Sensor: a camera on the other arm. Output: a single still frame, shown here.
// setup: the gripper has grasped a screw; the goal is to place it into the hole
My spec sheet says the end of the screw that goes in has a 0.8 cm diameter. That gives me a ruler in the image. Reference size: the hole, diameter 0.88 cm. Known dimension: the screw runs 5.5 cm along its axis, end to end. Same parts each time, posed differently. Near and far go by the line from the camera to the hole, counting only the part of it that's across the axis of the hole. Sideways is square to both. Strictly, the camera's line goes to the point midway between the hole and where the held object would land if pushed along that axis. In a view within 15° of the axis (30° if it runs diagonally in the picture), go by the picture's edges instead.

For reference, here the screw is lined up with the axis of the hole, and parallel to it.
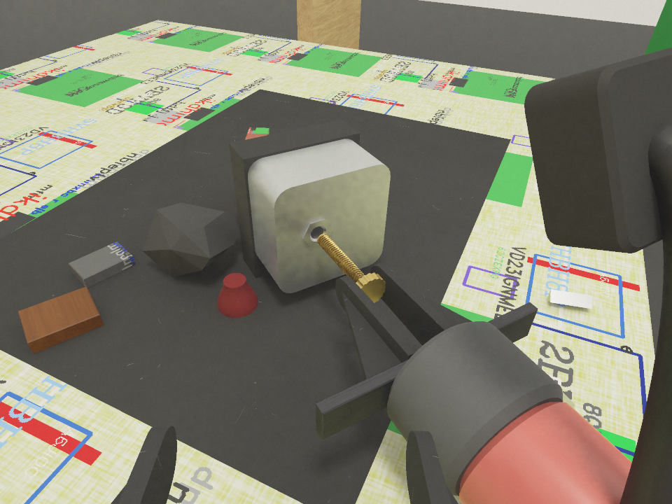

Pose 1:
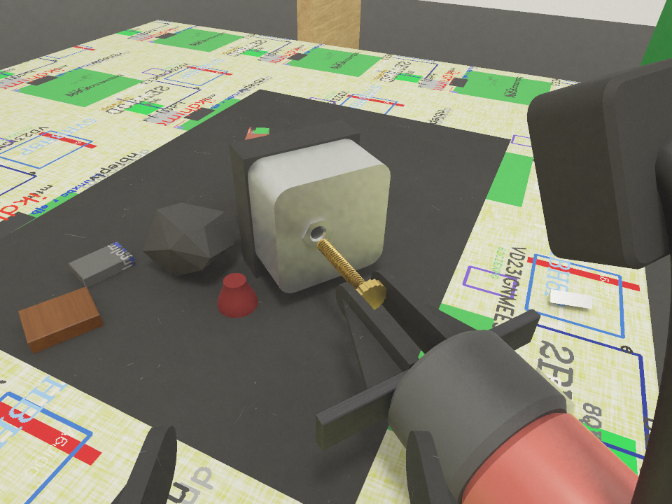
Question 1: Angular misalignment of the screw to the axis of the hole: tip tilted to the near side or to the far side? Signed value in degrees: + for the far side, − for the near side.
0
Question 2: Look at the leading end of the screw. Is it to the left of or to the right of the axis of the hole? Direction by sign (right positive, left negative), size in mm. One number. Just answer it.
-2.1
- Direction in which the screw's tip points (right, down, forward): [-0.50, -0.55, 0.67]

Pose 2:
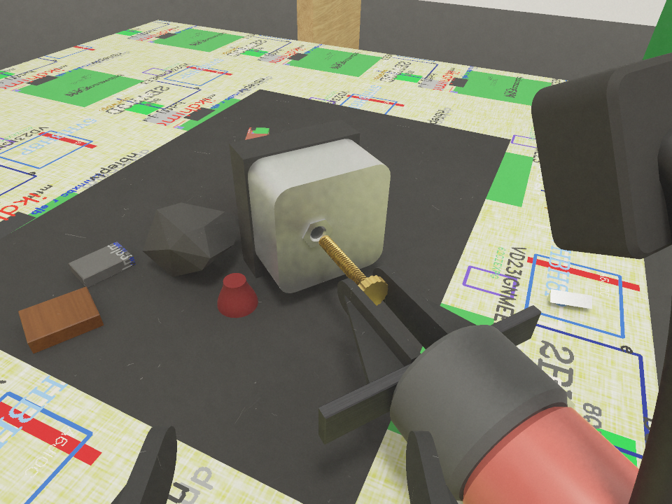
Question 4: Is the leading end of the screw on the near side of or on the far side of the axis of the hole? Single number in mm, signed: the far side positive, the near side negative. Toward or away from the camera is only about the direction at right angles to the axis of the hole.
0.0
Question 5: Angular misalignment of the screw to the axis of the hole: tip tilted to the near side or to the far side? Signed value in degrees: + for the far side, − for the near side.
0
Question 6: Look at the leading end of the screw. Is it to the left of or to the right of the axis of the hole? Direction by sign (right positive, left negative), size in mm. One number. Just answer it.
0.0
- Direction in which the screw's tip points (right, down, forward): [-0.49, -0.55, 0.67]

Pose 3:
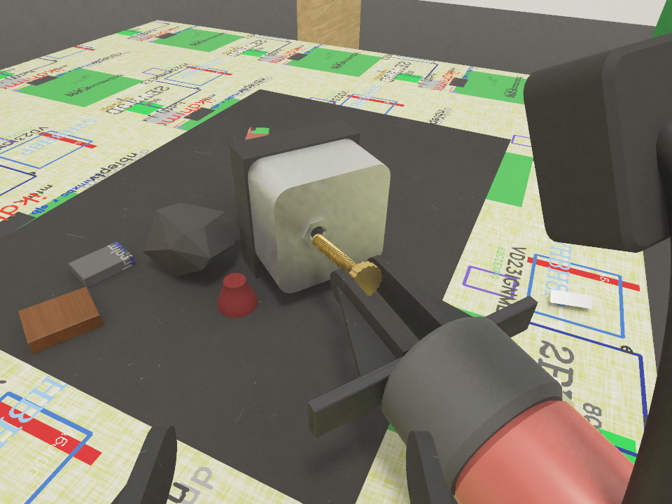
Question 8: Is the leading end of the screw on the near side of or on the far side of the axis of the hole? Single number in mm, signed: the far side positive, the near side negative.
-3.5
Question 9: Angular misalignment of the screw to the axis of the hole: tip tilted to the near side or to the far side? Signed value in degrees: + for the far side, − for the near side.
7
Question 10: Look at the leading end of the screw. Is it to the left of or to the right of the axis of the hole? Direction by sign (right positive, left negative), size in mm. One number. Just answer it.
-2.8
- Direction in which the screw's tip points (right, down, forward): [-0.50, -0.42, 0.76]

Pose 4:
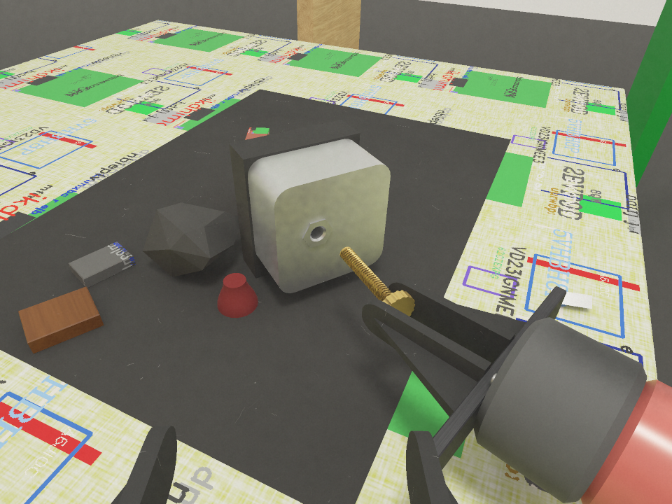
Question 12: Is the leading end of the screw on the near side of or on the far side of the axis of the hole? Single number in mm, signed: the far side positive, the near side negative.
-1.7
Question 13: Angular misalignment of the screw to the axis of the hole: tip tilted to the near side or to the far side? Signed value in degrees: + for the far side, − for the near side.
1
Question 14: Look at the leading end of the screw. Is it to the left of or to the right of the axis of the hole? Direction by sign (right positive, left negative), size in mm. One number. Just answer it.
4.6
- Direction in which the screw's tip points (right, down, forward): [-0.48, -0.54, 0.69]

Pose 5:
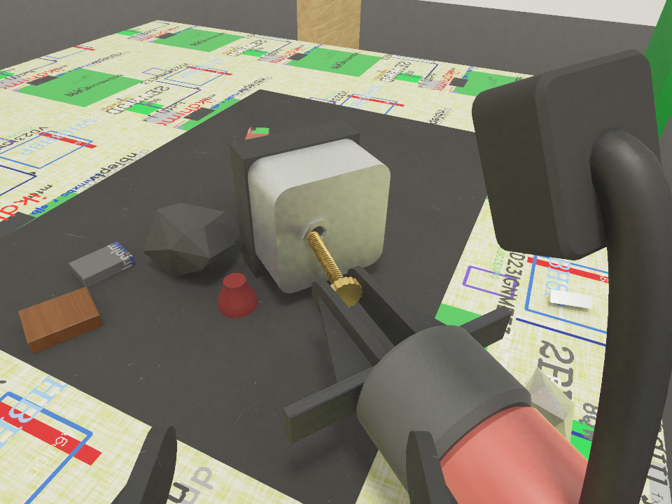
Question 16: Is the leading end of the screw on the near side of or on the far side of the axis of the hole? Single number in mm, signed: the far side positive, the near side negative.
-2.1
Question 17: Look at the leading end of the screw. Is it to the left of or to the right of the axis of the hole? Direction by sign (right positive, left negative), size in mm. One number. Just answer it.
-3.4
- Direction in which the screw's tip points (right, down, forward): [-0.36, -0.61, 0.71]

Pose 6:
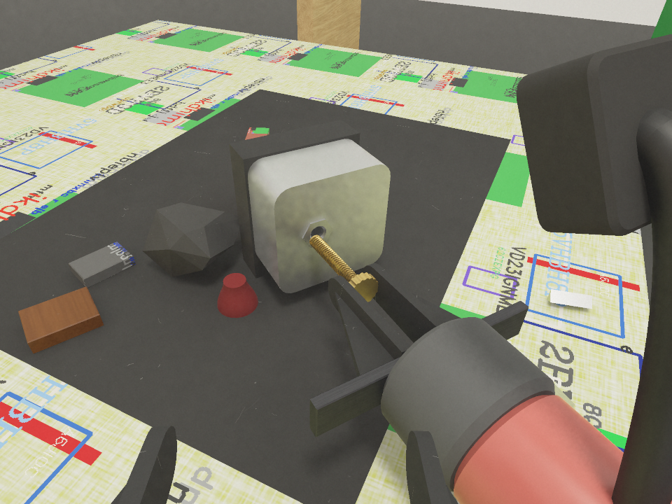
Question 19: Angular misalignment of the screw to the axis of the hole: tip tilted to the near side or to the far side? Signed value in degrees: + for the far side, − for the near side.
0
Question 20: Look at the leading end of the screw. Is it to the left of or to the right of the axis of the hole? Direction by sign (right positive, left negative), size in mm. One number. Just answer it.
-4.1
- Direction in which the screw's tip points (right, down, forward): [-0.51, -0.53, 0.68]

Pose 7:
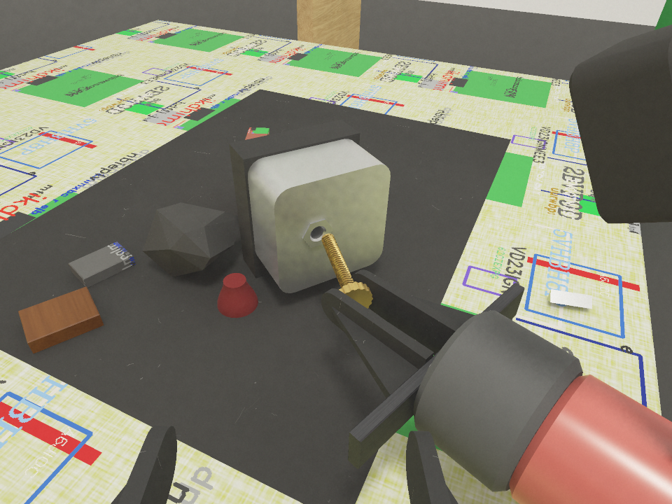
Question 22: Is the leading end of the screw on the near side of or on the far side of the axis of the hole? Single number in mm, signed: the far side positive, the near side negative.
-3.7
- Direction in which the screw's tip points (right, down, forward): [-0.27, -0.62, 0.74]
